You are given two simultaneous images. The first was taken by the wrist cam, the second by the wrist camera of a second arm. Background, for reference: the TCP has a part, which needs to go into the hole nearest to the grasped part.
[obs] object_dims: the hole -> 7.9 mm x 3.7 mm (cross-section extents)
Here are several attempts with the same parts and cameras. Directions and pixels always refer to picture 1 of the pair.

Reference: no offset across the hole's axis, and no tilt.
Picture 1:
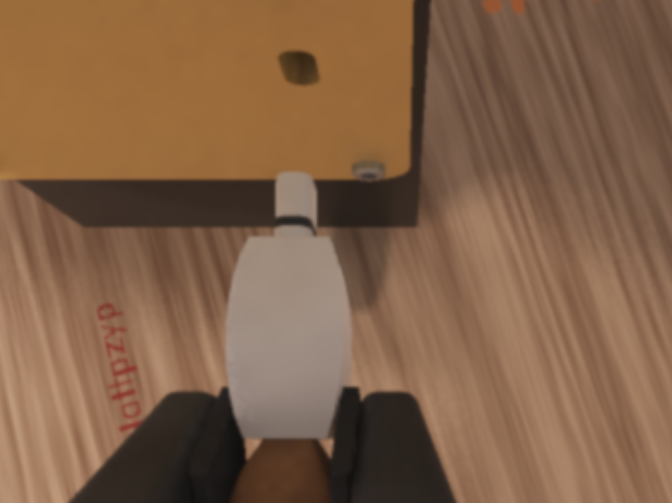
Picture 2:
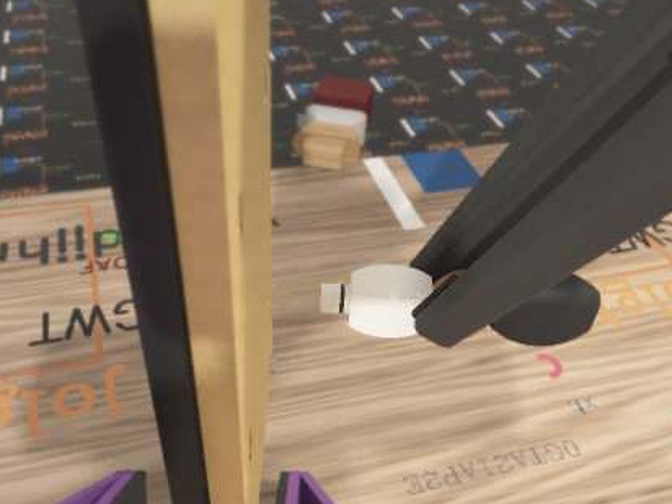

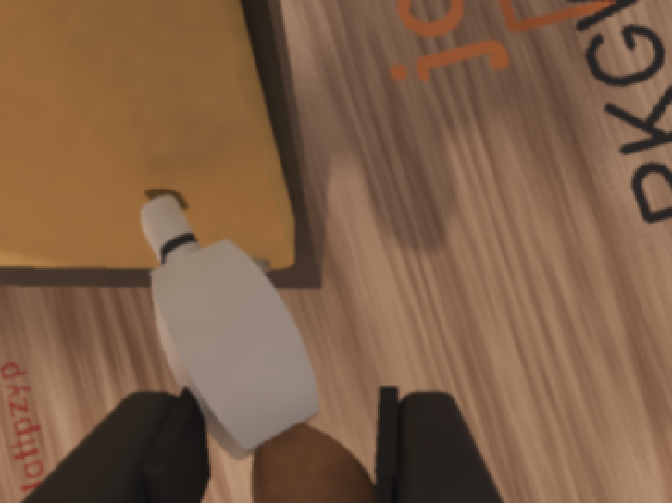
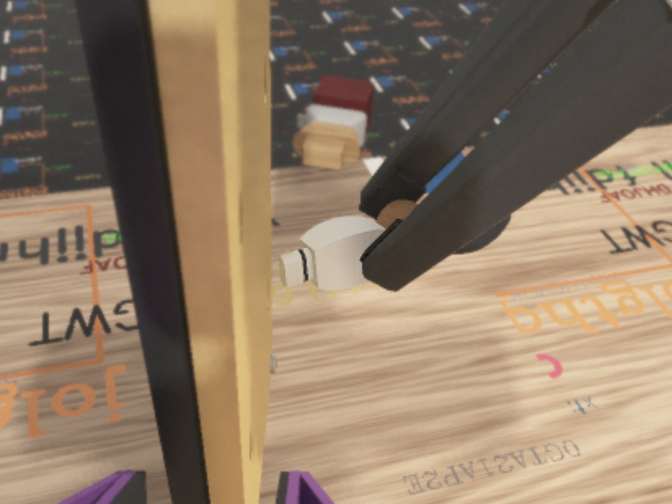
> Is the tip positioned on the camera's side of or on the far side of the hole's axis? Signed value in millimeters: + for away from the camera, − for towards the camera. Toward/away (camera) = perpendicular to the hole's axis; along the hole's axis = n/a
-7
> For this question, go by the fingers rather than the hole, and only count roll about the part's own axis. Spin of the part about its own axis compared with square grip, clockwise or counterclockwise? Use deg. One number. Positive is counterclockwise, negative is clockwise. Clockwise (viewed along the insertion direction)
-17
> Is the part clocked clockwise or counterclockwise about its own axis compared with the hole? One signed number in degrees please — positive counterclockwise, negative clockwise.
-13
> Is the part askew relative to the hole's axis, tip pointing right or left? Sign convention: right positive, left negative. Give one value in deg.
-28
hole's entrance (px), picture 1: (167, 200)

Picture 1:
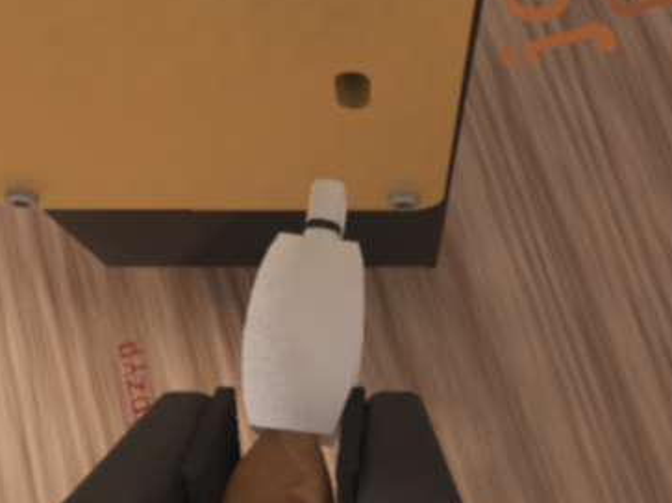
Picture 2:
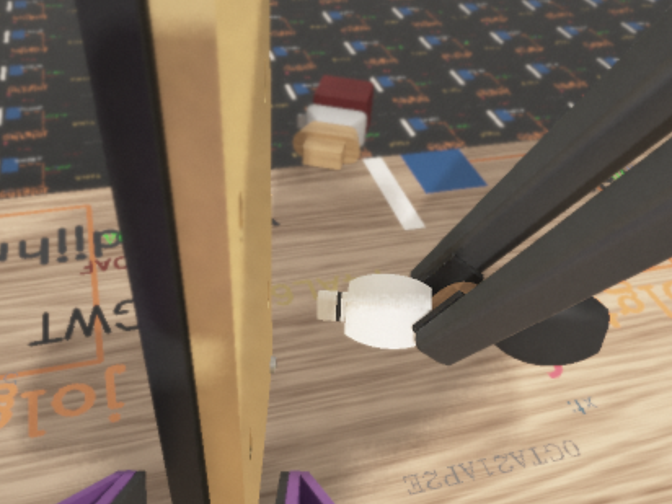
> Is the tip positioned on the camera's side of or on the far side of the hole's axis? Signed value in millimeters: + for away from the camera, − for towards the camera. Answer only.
0
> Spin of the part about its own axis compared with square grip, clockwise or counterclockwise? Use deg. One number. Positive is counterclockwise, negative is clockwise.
-3
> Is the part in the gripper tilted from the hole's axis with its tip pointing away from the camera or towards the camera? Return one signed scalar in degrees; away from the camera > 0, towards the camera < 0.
2
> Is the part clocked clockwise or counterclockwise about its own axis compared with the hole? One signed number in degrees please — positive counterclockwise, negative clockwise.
-2
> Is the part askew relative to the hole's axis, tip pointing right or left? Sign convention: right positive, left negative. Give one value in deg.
7
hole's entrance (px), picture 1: (352, 91)
